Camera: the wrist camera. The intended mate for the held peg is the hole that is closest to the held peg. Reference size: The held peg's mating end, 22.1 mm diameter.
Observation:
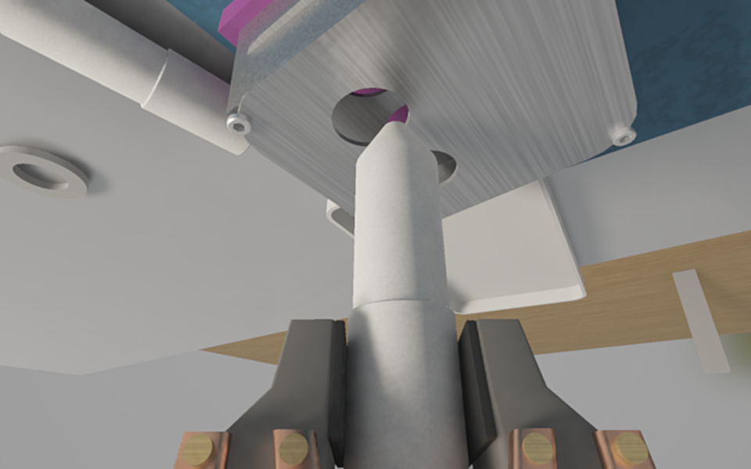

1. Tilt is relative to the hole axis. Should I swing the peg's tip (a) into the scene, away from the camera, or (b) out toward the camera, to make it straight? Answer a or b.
a

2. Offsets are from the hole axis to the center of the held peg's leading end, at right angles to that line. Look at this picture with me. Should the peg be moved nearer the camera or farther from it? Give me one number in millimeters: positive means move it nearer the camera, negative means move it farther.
+1.9 mm

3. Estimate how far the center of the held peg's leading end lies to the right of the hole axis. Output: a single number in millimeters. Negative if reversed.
6.9

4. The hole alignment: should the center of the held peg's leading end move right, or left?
Left

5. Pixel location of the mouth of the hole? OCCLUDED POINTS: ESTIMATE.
[370, 119]

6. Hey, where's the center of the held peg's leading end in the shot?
[395, 130]

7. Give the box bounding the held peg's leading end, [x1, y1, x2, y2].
[383, 121, 407, 138]

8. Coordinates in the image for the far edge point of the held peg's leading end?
[396, 138]

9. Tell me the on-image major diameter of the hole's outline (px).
78 px

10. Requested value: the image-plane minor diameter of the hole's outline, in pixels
58 px

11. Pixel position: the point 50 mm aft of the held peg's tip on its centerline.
[400, 294]

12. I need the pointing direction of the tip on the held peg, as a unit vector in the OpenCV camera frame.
[0.00, -0.89, 0.45]

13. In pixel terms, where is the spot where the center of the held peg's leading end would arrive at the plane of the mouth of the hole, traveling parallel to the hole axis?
[394, 121]

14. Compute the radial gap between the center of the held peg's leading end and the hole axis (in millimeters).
7.1 mm
